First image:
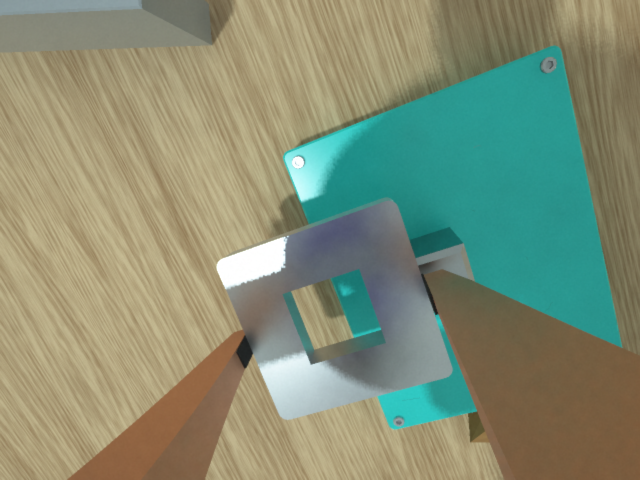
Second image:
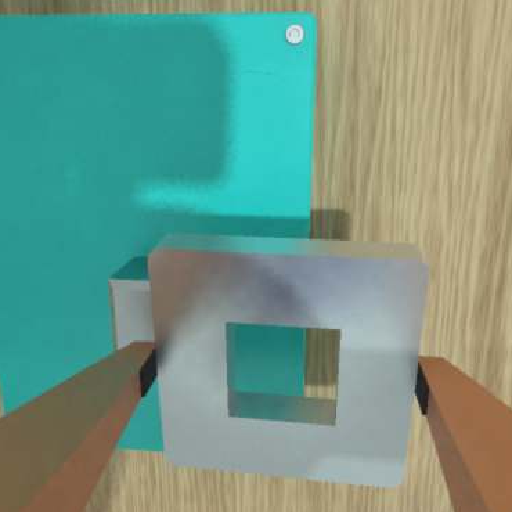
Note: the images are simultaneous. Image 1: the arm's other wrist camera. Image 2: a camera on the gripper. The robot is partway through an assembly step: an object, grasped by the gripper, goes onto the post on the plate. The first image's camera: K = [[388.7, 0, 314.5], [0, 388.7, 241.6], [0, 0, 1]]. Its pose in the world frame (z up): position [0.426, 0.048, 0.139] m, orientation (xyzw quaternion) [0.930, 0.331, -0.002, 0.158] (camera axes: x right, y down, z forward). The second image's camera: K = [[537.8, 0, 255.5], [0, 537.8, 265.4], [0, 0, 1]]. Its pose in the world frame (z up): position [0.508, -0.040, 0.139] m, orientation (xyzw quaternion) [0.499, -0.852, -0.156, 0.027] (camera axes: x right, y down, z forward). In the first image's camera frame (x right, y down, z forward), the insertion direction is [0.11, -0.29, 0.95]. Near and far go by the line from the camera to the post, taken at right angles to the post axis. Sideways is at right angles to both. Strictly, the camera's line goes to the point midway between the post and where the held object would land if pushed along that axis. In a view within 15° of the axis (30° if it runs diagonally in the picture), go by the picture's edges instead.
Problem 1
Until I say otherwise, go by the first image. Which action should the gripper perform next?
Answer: Swing the object's rear end 5° farther from the camera, pivoting on its leading end. Move the object 36.9 mm right. Then push it straight on.

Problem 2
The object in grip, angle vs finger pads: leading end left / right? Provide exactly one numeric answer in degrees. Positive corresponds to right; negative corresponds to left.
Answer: -2
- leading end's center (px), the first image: (335, 306)
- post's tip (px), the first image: (442, 283)
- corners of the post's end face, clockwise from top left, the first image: (409, 268), (460, 252), (474, 298), (424, 312)
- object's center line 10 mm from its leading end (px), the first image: (334, 317)
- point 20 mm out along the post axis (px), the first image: (455, 310)
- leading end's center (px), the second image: (286, 351)
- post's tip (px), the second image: (147, 321)
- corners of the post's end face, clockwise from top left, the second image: (113, 288), (178, 291), (181, 353), (117, 350)
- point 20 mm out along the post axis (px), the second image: (121, 356)
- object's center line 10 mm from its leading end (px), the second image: (282, 373)
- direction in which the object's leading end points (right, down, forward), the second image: [0.14, -0.37, 0.92]
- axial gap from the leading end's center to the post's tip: 3.6 mm
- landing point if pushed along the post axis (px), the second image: (286, 345)
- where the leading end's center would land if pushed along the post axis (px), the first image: (336, 301)
